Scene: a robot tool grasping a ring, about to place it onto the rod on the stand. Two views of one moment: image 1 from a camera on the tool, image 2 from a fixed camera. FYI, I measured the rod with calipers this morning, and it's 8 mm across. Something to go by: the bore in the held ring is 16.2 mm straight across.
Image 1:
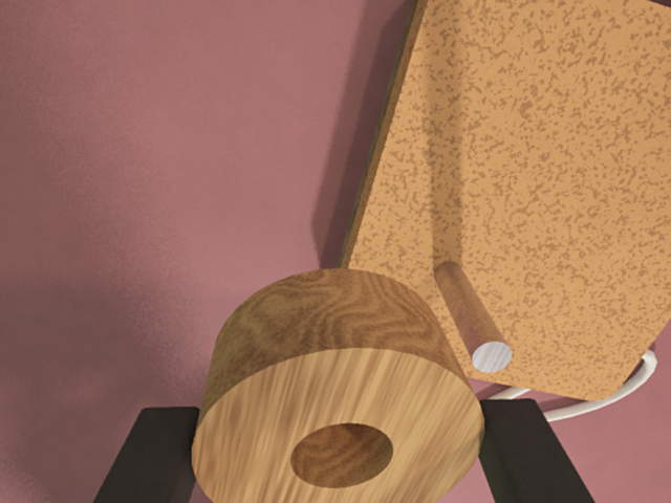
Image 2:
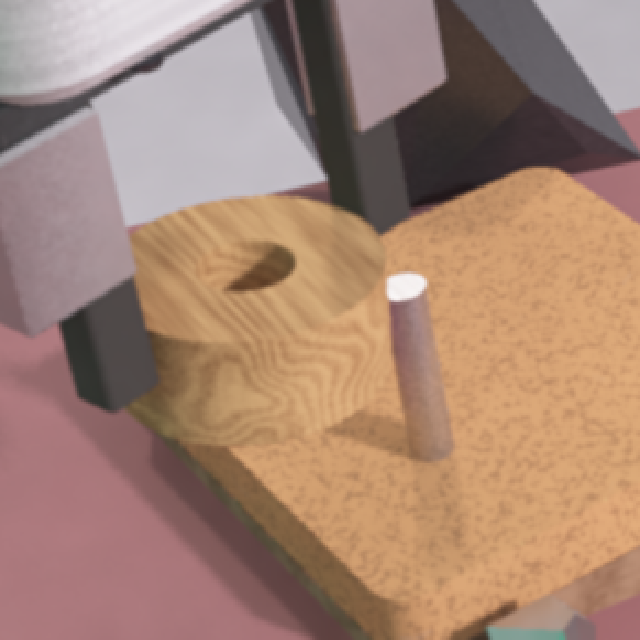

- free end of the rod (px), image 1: (491, 357)
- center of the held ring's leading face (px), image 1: (330, 365)
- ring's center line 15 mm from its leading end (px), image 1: (339, 430)
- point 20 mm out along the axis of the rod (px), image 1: (535, 439)
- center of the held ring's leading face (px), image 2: (254, 367)
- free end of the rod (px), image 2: (402, 286)
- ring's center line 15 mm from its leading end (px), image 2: (248, 290)
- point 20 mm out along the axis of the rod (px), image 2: (384, 189)
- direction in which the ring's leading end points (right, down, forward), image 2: [-0.03, 0.89, 0.45]
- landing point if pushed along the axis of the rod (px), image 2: (257, 380)
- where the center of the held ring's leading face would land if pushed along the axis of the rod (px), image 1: (330, 356)
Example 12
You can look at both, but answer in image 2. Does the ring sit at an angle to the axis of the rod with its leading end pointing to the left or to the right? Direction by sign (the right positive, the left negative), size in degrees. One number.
-6
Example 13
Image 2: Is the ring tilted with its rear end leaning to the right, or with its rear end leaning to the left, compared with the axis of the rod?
right
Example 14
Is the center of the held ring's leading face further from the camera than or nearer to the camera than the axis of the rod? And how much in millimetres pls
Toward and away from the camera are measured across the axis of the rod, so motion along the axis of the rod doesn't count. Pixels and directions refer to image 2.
nearer, 19.0 mm
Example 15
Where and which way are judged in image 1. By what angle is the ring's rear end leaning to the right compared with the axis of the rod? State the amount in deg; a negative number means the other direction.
4
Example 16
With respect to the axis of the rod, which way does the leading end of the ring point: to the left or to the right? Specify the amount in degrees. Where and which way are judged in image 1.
left, 4 deg
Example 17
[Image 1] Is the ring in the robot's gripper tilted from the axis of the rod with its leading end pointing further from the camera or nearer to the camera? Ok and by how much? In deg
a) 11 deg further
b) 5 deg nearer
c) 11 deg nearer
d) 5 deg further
b
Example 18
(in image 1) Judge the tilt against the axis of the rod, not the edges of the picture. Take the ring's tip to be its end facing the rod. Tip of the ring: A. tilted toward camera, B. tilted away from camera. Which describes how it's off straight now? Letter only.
A
